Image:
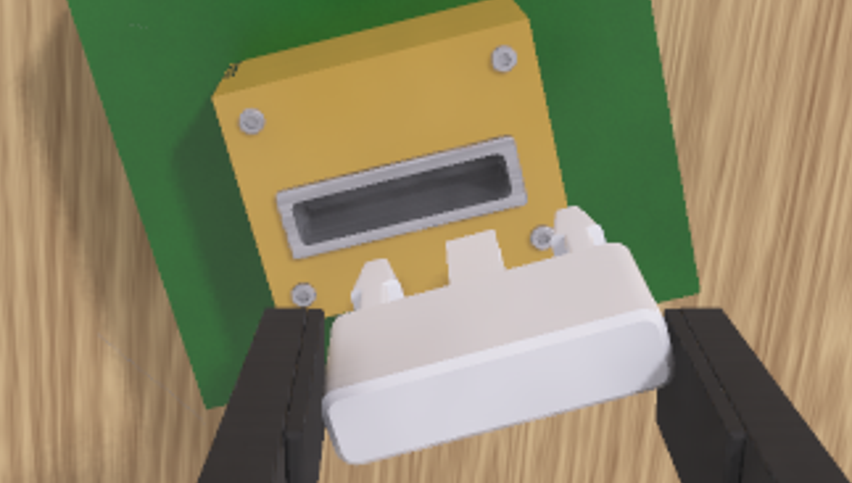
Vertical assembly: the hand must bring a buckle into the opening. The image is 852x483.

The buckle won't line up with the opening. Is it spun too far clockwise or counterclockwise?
It's spun 2.6° too far counterclockwise.
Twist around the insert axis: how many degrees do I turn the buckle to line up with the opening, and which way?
2.6°, clockwise
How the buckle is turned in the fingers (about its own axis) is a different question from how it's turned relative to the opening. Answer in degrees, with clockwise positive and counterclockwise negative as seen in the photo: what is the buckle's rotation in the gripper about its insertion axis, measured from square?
-16.3°
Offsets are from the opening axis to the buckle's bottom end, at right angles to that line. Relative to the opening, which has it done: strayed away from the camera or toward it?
away
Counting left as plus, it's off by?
-10.2 mm
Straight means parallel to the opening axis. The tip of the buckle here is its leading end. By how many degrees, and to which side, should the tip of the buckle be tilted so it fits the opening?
2.0° to the left
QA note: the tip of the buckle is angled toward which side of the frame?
Right
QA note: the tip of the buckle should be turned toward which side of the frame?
Left
